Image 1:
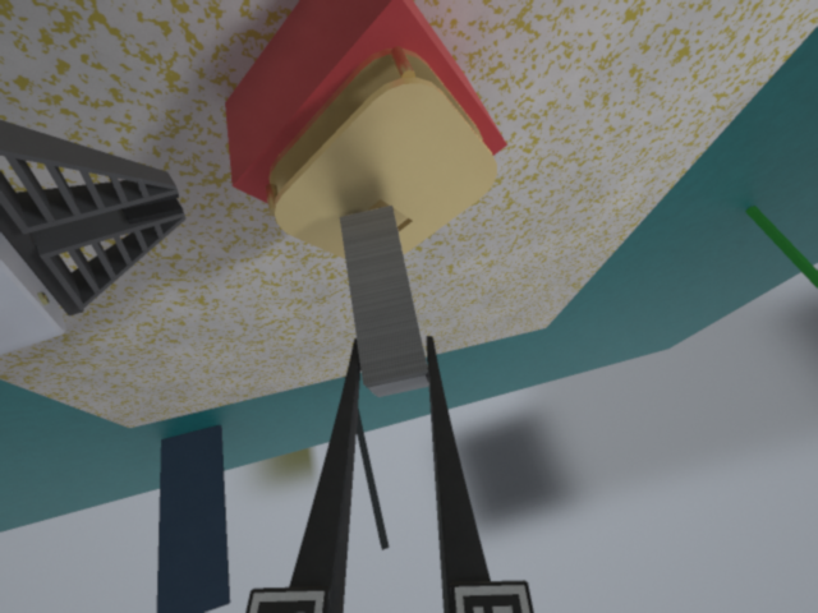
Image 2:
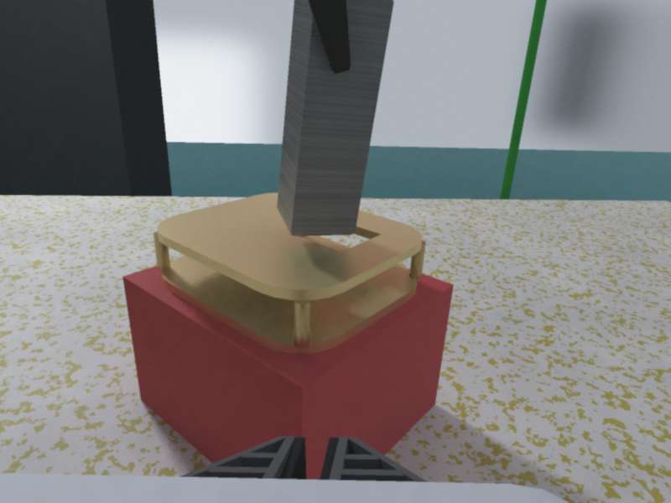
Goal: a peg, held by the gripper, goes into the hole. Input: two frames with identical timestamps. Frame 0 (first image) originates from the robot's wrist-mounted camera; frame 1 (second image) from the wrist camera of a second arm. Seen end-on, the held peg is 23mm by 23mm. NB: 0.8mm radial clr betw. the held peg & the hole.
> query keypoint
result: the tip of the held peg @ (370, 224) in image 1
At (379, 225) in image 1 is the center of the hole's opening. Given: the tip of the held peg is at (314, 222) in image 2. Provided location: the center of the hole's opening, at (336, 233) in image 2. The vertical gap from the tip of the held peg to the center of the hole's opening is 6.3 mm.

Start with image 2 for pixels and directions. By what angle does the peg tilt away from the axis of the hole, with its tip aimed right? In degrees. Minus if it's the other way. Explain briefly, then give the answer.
Tip at (314, 222)
30 mm back along its center line: (324, 141)
If it were straight, that would be at (316, 138)
The difference has a component of 8.2 px right
At about 2.99 px/mm, that's 8.2 / 2.99 = 2.7 mm
Its back end leans asin(2.7 / 30) = 5° that way, so its tip points left
Final answer: -5
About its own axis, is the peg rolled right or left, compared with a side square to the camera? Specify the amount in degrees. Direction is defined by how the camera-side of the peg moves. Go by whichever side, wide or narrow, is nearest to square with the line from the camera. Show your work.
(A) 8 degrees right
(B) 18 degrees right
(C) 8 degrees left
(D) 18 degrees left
Across its tip, its midline runs from (286, 223) to (340, 222)
Square to the camera, that would run from (285, 219) to (342, 226)
So it's rolled about 18° right
Final answer: B
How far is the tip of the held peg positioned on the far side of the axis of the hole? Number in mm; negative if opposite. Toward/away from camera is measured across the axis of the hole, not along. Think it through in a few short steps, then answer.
Image 2: tip at (314, 222), hole at (336, 233)
Image 1: tip at (370, 224), hole at (379, 225)
Let g be the gap along the axis, d the offset away from image 2's camera, and s the offset to the right in image 2
s ≈ -8.4 mm
In image 2 it looks 3.6 mm out along the axis: 0.94 g + 0.35 d + 0.01 s = 3.6
In image 1 it looks -3.4 mm across the axis (right is positive): 0.95 d - 0.32 s = -3.4
Solving: g = 6.3 mm, d = -6.4 mm
Final answer: -6.4
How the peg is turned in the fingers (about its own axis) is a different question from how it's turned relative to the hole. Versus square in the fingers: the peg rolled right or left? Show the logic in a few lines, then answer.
Across its tip, its midline runs from (286, 223) to (340, 222)
Square in the fingers, that would run from (285, 221) to (341, 224)
So it's rolled about 6° right
Final answer: Right
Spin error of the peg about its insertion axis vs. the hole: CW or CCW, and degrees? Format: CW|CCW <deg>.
CW 31
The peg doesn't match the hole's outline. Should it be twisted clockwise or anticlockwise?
anticlockwise
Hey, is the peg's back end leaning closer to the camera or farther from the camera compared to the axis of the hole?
Closer
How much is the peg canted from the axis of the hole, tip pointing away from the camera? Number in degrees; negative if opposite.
4
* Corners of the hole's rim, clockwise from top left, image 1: (343, 230), (380, 199), (413, 220), (377, 248)
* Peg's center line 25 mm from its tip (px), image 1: (379, 272)
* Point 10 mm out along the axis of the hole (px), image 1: (384, 241)
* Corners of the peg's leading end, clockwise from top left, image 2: (280, 211), (332, 211), (350, 235), (293, 236)
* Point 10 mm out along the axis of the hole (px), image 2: (337, 208)
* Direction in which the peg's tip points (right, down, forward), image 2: [-0.13, 0.88, 0.45]
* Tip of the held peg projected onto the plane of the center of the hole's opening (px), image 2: (313, 239)
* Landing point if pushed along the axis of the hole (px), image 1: (367, 214)
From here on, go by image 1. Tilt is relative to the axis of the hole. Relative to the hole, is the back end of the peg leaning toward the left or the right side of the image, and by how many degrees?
Toward the left side, 6 degrees
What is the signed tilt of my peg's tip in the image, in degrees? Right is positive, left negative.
6°
